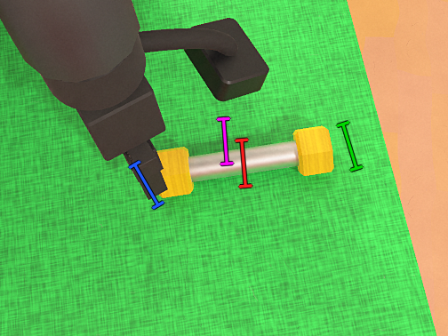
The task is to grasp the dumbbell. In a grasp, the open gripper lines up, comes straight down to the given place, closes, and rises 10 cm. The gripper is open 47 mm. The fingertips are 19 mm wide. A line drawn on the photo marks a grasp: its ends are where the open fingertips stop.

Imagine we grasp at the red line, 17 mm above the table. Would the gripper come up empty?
No.
